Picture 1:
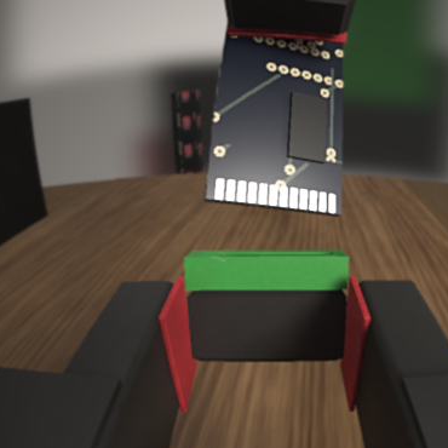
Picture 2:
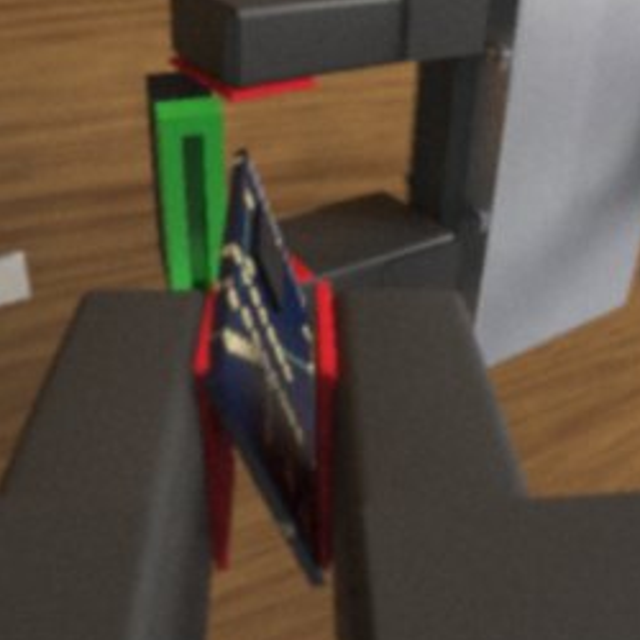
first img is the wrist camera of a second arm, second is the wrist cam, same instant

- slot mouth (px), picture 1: [266, 252]
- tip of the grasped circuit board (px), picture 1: [275, 208]
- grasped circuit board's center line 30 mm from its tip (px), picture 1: [284, 70]
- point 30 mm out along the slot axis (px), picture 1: [266, 112]
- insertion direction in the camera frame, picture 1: [-0.01, 0.97, 0.25]
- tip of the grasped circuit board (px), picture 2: [273, 232]
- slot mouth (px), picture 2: [197, 221]
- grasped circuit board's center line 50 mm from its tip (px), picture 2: [271, 485]
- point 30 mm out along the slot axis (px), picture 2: [238, 336]
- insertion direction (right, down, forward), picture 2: [-0.31, -0.54, 0.78]
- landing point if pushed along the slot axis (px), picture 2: [257, 202]
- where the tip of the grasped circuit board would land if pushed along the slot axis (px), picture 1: [275, 260]
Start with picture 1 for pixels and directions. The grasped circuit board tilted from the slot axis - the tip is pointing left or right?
left
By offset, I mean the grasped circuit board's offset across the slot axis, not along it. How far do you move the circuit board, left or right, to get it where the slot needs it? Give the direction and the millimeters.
2 mm left
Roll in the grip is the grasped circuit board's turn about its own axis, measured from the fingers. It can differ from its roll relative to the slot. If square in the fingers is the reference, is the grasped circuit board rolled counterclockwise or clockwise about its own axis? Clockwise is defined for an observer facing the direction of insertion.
counterclockwise
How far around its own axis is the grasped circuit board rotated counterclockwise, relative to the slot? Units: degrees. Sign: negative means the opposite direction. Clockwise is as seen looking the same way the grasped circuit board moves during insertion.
+19
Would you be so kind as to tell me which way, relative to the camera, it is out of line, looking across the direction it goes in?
Toward the camera
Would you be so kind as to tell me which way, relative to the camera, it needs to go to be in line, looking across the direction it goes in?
Away from the camera
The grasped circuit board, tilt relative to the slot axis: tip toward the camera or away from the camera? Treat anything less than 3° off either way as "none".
toward
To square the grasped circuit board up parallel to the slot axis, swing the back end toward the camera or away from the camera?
toward
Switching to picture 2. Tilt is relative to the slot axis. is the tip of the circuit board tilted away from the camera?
yes
